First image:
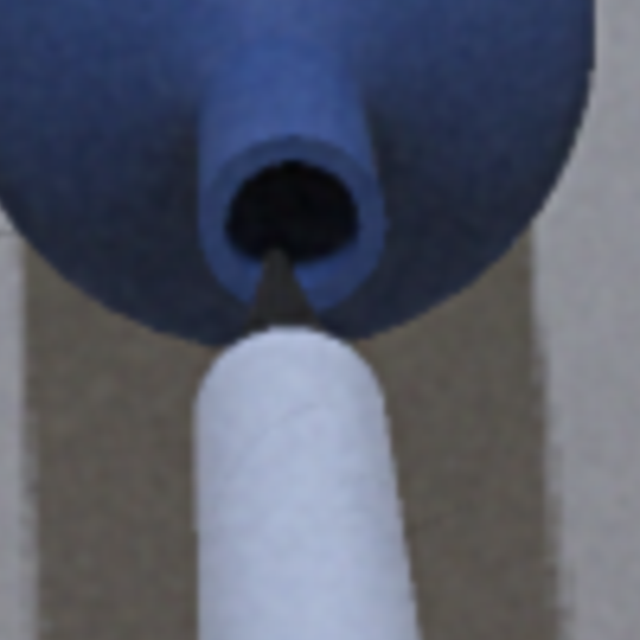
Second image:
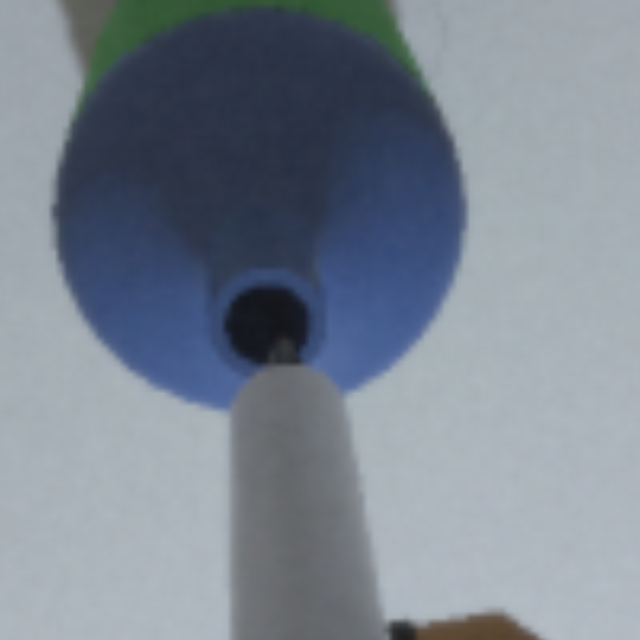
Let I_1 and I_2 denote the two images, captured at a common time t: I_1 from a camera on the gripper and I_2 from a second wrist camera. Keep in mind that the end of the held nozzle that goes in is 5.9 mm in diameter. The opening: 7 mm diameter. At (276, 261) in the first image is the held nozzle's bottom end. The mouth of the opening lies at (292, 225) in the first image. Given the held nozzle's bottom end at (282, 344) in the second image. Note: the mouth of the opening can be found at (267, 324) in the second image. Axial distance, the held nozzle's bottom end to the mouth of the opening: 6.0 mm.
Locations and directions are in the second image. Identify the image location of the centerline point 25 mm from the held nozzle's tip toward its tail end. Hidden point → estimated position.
(290, 441)

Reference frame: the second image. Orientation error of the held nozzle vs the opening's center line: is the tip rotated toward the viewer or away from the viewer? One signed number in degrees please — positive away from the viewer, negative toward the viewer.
2

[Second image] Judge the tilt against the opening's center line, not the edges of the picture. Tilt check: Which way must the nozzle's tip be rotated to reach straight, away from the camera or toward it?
The tip must be rotated 2° toward the camera.

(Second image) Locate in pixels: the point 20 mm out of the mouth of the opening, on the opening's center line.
(273, 402)

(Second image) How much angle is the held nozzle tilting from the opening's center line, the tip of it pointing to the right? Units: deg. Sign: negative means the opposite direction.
0

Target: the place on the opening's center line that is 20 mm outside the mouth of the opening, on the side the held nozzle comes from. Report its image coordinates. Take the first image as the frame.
(307, 356)

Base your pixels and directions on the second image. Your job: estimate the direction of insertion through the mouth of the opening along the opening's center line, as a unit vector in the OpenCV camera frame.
[0.02, -0.16, 0.99]

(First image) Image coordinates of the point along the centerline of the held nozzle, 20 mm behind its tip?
(289, 413)

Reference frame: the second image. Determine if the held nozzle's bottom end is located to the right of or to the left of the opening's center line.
Right

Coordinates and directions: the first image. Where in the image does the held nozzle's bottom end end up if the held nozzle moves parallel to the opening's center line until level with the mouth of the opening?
(273, 224)

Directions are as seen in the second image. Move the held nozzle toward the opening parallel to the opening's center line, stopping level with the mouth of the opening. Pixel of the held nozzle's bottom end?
(280, 323)
